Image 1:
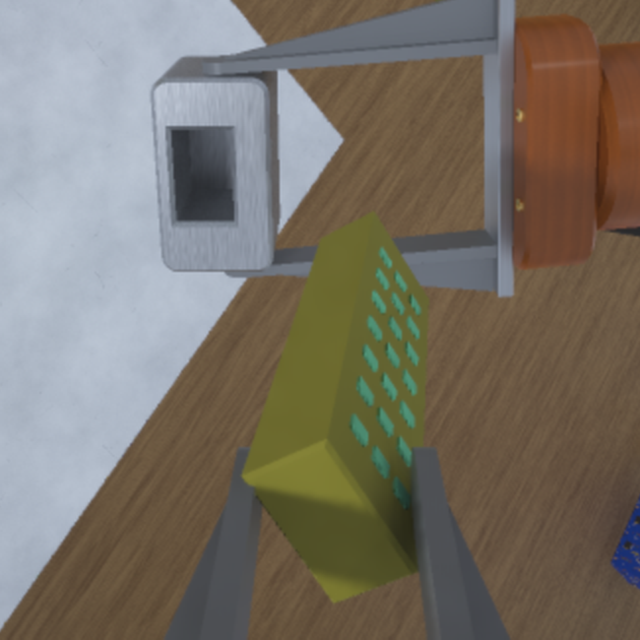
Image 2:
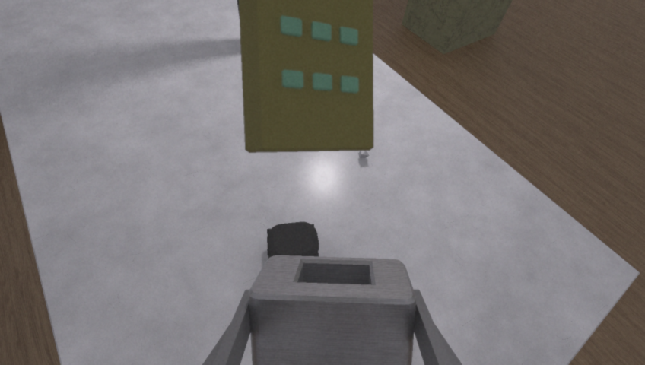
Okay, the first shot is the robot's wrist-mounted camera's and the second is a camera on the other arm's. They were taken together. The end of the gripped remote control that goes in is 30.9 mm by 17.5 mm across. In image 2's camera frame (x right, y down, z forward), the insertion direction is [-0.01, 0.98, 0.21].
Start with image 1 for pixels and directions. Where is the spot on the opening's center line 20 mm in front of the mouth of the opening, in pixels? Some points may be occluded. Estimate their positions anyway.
[193, 196]
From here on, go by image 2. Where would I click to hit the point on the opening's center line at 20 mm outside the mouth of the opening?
[335, 232]
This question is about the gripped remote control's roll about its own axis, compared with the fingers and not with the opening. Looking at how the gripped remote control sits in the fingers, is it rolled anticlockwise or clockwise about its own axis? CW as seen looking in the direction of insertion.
anticlockwise
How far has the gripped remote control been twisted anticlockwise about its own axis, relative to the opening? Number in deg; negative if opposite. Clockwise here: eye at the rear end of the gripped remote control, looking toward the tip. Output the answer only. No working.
31
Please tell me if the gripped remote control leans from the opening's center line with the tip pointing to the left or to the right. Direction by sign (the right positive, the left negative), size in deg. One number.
1
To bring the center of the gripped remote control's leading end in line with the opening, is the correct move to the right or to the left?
right
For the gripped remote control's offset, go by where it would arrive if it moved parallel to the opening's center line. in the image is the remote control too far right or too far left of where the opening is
too far left
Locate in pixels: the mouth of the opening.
[335, 270]
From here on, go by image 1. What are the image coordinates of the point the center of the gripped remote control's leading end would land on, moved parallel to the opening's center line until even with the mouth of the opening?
[367, 190]
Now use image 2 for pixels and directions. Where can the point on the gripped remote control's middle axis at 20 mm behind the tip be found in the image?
[307, 77]
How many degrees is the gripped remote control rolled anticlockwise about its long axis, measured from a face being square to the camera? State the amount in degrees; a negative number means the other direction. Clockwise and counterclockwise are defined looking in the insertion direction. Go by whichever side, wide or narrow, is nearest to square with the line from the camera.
24
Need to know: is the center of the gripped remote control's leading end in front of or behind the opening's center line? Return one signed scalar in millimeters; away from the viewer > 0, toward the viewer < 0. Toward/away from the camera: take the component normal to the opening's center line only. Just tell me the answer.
-59
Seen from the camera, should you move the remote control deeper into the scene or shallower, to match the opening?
Deeper
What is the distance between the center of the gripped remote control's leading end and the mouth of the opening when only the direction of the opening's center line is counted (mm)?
66
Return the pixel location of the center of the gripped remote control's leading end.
[309, 151]
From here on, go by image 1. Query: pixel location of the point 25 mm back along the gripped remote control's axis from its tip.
[367, 310]
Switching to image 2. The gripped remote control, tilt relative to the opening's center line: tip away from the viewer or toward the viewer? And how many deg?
7° toward
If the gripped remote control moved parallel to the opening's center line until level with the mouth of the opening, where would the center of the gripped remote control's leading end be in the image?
[311, 359]
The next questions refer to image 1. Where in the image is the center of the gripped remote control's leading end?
[375, 267]
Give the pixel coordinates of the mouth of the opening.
[202, 177]
